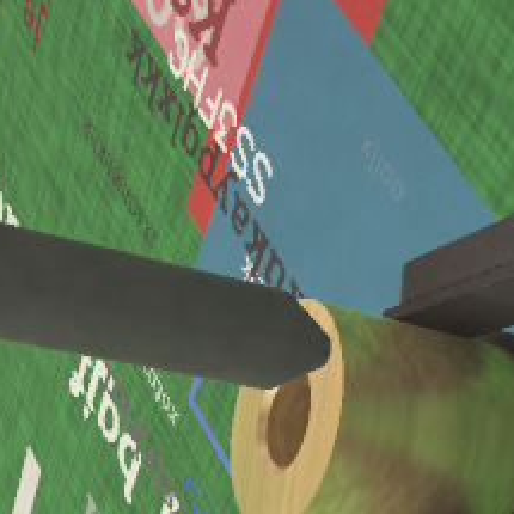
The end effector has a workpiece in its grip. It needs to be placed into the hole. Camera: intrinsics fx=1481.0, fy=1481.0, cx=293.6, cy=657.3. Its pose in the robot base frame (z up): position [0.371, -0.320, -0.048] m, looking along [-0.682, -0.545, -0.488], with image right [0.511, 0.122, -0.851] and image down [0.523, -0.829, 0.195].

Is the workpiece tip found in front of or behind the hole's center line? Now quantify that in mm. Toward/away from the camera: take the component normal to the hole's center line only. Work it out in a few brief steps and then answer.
Tip at (320, 350), hole at (283, 417)
Gap along the axis ≈ 3.5 mm
Pushed straight in, it lands at (356, 358)
Its miss has a component of 59.5 px toward the viewer
Scale that way ≈ 5.2 px/mm
Offset = 59.5 / 5.2 = 11.4 mm
Answer: 11.4 mm in front

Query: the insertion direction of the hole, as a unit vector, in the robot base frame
[0.18, -0.24, -0.95]

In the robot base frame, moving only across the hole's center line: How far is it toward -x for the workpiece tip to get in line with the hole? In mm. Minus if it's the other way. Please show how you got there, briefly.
Move toward the bottom of the picture ≈ 6.3 mm, along [0.27, -0.92, 0.28]
Move away from the viewer ≈ 11.4 mm, along [-0.94, -0.31, -0.10]
x: 6.3 × 0.27 + 11.4 × -0.94 = -9.0 mm
Answer: 9.0

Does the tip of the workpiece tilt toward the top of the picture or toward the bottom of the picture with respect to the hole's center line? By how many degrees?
1° up

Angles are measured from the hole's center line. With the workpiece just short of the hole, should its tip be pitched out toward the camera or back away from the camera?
Out toward the camera

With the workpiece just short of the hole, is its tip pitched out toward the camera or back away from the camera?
Back away from the camera

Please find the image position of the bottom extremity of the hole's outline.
(272, 466)

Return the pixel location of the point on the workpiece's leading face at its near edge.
(330, 352)

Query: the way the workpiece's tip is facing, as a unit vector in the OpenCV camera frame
[0.81, 0.05, 0.58]

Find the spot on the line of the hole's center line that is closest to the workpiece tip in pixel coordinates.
(249, 410)
